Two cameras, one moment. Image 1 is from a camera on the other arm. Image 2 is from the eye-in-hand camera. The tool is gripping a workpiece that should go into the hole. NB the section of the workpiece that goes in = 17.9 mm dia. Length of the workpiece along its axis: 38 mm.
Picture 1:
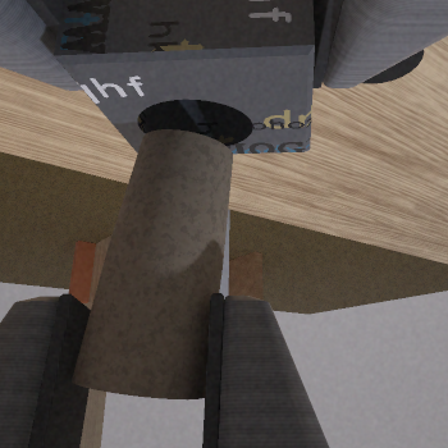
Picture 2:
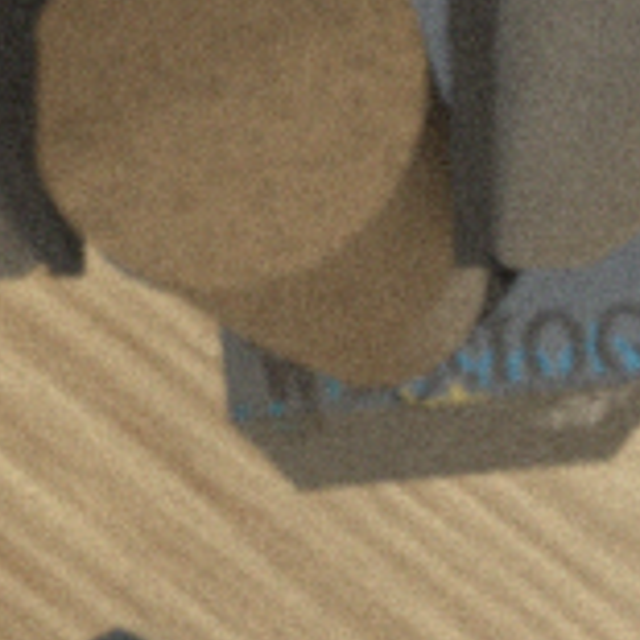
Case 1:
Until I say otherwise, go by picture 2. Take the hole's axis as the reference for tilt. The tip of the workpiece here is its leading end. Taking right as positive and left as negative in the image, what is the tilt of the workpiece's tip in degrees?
8°
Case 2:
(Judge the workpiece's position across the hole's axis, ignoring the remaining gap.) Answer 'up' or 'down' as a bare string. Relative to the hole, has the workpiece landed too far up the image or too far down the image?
down
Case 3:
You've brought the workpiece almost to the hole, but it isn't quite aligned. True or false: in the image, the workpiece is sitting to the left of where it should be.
True
